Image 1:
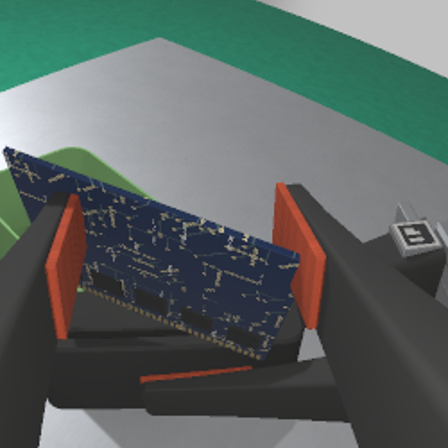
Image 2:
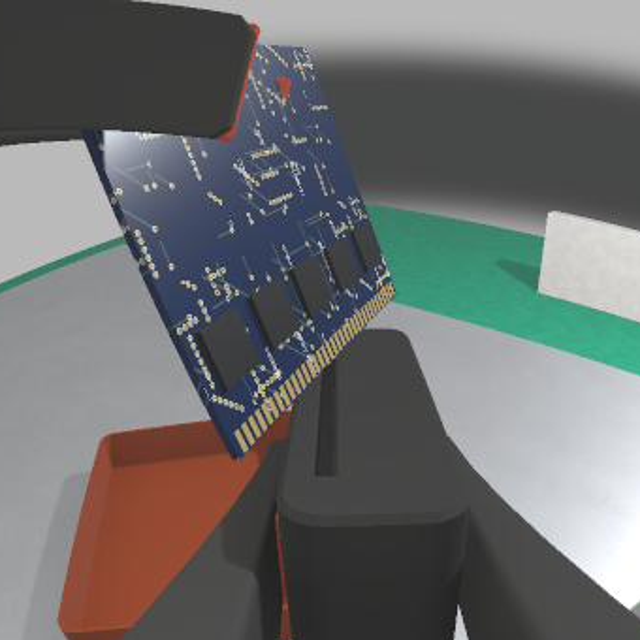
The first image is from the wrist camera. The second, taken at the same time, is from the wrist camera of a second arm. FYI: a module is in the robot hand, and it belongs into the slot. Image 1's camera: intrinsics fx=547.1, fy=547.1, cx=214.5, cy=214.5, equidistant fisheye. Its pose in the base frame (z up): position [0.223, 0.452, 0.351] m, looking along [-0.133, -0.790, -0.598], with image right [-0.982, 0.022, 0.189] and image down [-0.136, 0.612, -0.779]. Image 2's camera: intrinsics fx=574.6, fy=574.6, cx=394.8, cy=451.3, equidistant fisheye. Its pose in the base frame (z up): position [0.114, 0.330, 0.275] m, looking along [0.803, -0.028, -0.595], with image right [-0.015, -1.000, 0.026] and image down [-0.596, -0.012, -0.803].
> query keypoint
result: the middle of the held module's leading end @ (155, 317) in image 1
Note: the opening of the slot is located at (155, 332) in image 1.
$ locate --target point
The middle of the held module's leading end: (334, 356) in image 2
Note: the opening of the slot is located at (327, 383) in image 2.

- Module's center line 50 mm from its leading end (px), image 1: (148, 237)
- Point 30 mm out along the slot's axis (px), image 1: (151, 262)
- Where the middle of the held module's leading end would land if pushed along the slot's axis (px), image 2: (334, 383)
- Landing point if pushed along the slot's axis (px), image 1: (156, 328)
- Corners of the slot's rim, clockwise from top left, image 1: (44, 330), (268, 323), (269, 330), (43, 337)
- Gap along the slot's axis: 5.5 mm

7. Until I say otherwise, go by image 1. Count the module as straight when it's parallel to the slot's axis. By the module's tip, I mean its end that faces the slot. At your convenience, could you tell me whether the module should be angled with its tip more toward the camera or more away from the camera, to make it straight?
Toward

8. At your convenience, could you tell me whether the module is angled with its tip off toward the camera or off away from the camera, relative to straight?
Away
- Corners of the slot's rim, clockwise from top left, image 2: (324, 333), (335, 333), (333, 472), (314, 473)
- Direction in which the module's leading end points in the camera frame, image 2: [0.32, 0.82, 0.46]
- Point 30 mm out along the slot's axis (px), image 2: (325, 232)

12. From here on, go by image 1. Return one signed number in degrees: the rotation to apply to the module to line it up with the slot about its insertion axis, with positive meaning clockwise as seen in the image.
-25.5

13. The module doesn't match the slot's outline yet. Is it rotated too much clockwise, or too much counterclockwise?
It's rotated too much clockwise.

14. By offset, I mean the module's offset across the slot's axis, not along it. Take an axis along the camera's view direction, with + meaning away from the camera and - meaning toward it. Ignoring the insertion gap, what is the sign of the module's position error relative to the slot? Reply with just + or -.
+

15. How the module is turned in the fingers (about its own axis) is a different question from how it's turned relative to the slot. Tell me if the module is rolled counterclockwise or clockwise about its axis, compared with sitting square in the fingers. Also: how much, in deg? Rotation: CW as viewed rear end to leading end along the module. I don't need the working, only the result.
Clockwise, 25.5°
